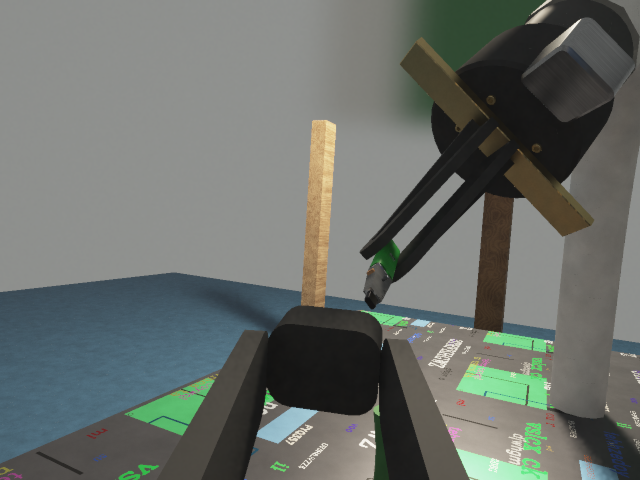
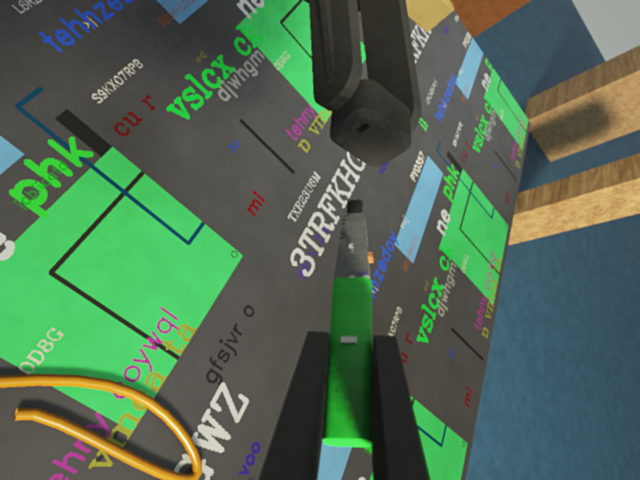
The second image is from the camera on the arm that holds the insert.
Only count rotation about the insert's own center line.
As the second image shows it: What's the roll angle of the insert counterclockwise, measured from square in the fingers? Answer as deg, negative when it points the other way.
8.6
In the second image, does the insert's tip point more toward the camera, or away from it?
Away
